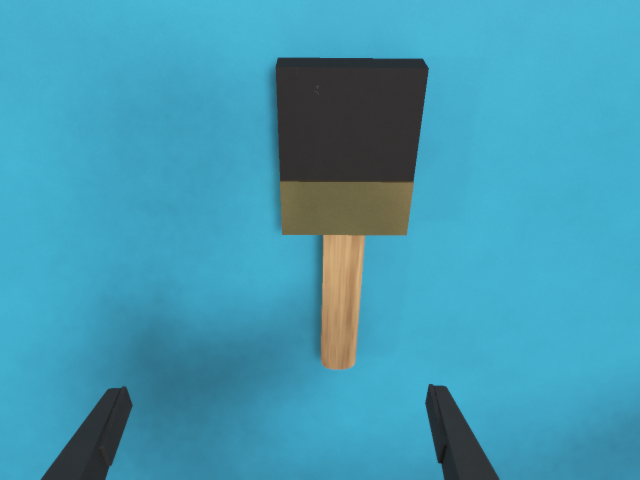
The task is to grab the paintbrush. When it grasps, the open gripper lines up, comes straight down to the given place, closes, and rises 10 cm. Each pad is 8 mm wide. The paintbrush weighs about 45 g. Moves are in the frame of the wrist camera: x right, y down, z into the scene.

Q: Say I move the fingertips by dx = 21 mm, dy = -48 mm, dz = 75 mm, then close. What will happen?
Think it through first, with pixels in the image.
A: Open fingertips: (249, 223) and (439, 222)
Their height above the table: 17 mm
Way in: clear.
Between the pads: nothing. They close 4 mm short of it.
Answer: The fingers miss it, and close on air.

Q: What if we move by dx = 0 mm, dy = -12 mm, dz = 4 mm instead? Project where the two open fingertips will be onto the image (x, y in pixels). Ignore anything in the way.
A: (136, 347) and (423, 345)
